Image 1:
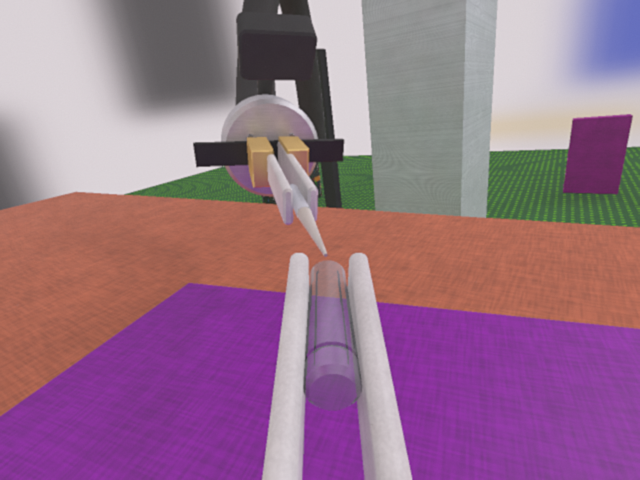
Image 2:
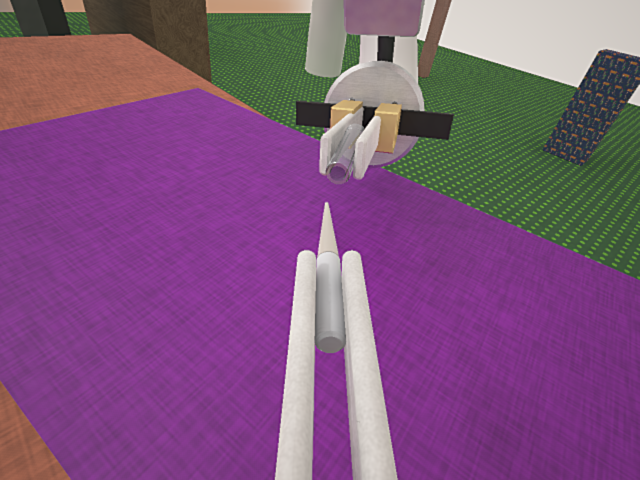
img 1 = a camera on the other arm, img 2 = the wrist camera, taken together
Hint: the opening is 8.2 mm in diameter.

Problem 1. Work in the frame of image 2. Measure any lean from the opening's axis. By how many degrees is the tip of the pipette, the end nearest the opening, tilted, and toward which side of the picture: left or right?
11° to the left
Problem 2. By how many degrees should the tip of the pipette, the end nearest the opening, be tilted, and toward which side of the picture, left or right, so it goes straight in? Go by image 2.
11° to the right
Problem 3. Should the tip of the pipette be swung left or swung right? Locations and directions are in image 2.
It should be swung right.
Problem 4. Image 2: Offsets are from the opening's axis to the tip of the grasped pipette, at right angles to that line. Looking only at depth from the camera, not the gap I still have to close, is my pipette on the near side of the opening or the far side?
It's on the far side.
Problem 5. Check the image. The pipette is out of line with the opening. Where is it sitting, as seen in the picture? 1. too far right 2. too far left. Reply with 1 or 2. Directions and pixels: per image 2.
1
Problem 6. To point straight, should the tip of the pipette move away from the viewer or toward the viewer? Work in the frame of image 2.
toward
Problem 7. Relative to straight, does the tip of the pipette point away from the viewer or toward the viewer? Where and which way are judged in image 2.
away
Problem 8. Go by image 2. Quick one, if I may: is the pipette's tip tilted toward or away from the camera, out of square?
Away
